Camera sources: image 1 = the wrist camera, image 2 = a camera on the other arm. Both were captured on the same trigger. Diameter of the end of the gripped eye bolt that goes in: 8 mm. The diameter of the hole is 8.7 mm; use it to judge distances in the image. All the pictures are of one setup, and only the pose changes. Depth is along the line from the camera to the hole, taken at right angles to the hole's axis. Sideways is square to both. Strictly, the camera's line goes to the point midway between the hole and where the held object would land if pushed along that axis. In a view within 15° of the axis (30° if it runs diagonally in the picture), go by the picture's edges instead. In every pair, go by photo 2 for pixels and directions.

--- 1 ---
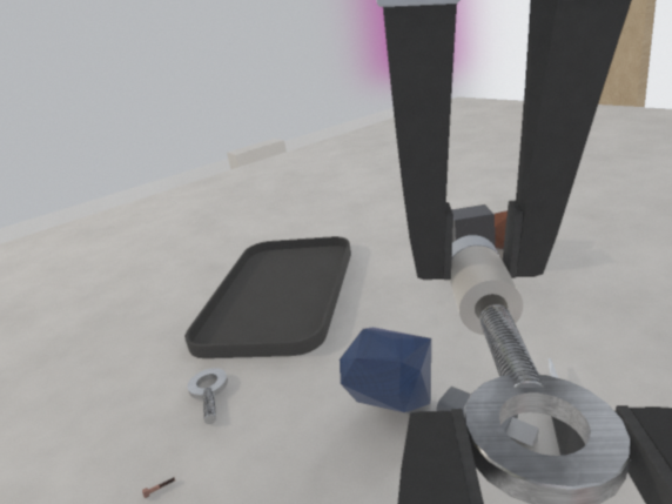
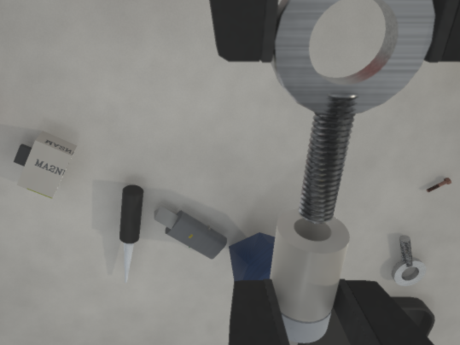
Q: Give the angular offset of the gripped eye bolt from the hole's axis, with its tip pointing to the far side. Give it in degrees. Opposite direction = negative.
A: 0.0

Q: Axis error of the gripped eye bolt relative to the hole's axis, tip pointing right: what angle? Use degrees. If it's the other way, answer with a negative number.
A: 0.0

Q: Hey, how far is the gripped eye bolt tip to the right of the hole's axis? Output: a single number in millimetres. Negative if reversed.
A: 0.0
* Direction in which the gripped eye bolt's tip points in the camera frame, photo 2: [0.00, 0.89, 0.46]

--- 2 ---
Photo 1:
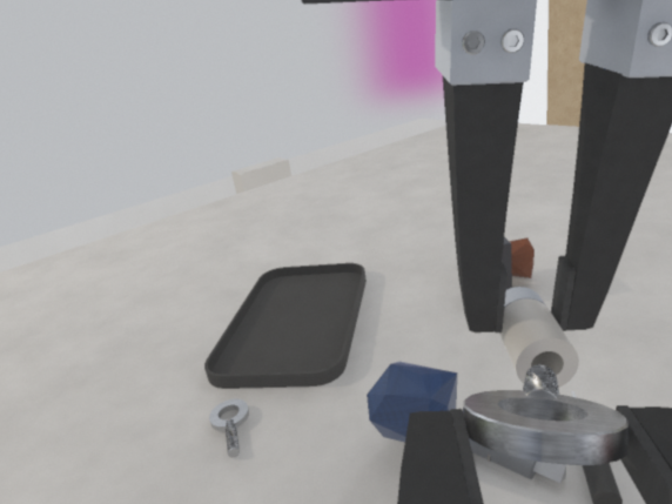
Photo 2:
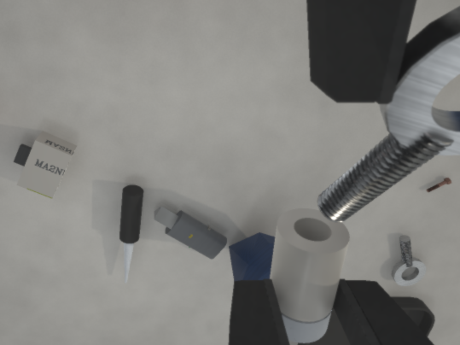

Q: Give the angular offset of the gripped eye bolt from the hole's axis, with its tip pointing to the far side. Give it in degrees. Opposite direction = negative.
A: 16.9

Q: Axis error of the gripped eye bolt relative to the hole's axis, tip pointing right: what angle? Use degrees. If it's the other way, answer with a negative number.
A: -25.7

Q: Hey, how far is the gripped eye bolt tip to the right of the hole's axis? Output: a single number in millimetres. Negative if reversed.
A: 3.2
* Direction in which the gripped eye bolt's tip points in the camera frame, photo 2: [-0.29, 0.57, 0.76]

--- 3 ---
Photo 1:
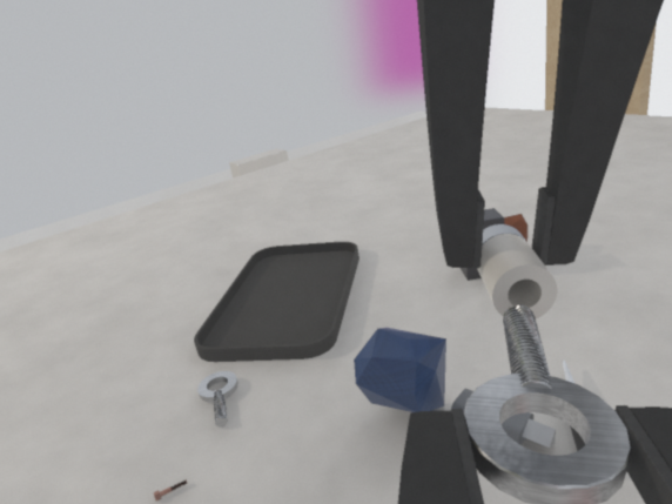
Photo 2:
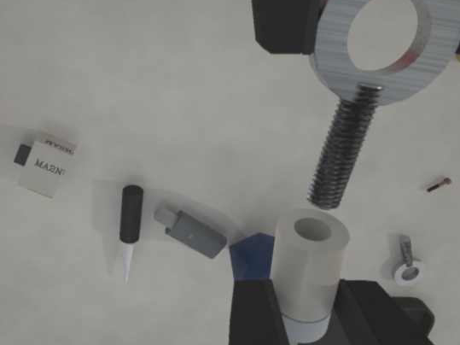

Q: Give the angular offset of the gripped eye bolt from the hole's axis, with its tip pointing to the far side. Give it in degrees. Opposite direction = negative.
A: -4.4

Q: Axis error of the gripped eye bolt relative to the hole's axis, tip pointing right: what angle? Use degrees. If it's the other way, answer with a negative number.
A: -7.5

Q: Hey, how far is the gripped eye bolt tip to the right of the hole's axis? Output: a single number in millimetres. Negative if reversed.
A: 0.9
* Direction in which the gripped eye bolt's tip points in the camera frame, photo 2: [-0.15, 0.89, 0.44]

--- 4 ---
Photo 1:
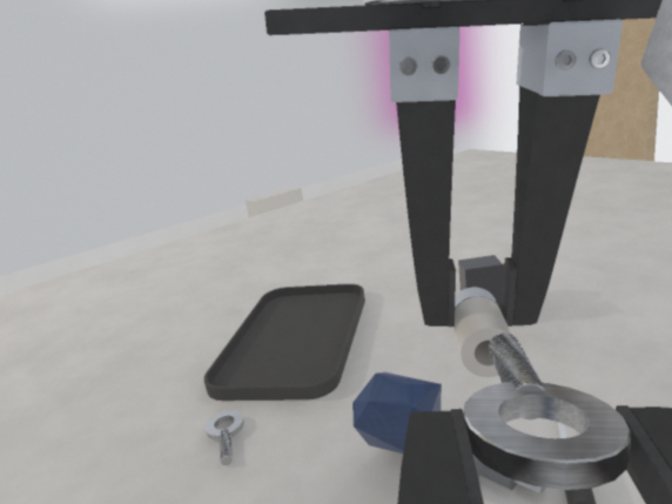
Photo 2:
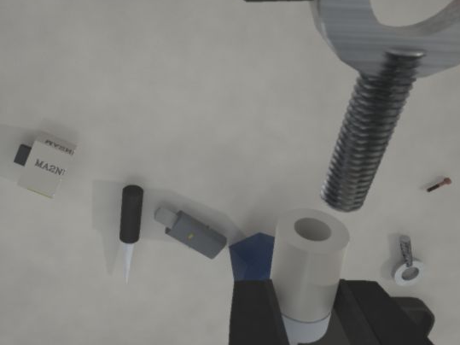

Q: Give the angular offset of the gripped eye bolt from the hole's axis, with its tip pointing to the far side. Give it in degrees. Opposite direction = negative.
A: 6.5

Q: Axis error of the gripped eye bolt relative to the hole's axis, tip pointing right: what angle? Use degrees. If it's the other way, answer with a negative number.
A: -5.5

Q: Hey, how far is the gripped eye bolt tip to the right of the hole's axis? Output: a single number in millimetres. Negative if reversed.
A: 4.3
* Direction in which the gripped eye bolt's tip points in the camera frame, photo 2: [-0.04, 0.81, 0.58]

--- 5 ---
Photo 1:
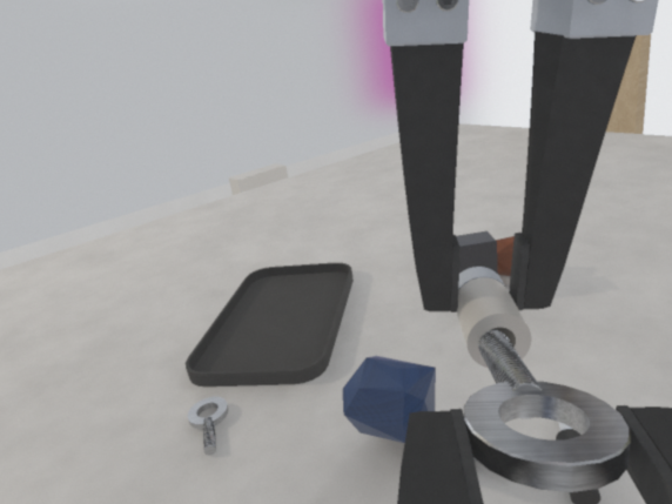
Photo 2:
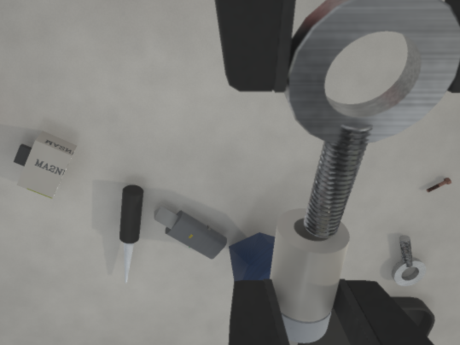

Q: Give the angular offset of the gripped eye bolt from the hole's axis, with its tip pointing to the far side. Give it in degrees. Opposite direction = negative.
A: 8.8

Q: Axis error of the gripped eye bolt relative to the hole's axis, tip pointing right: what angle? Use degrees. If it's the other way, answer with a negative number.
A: -3.5

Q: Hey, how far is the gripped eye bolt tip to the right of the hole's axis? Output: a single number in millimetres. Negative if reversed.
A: 1.5
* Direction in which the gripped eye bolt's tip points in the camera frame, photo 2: [0.00, 0.80, 0.60]
